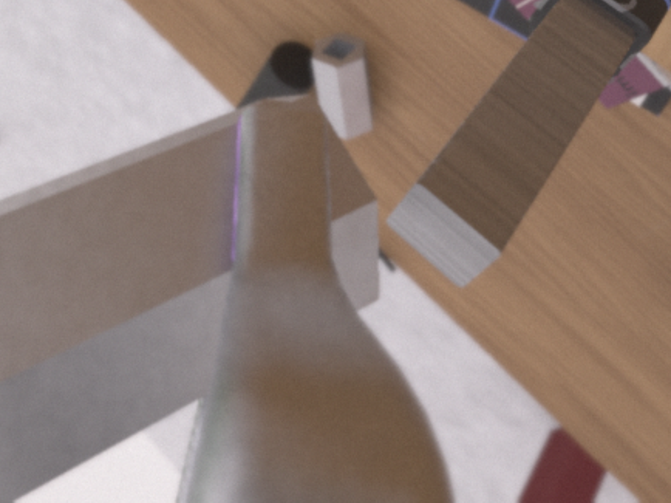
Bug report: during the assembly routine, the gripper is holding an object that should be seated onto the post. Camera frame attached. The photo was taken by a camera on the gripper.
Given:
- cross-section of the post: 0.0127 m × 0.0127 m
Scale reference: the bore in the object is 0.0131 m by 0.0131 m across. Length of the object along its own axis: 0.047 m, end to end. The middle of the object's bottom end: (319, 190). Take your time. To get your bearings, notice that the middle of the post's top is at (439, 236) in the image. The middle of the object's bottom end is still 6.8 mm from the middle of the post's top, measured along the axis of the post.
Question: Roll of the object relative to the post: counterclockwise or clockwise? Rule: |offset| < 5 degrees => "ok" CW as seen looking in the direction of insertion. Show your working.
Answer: Across its leading end, its midline runs from (269, 103) to (377, 291)
Matched to the post, that would run from (269, 102) to (376, 291)
So it's rolled about 1° counterclockwise
=> ok
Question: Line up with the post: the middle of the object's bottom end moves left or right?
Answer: Right
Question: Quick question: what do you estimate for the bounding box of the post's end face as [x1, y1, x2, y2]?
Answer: [384, 181, 502, 289]
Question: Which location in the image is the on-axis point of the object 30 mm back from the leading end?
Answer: (94, 293)
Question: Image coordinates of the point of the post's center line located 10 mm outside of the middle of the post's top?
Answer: (398, 295)
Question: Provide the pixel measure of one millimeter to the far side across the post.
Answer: 4.2
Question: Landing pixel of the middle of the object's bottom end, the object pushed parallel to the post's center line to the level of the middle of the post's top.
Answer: (349, 156)
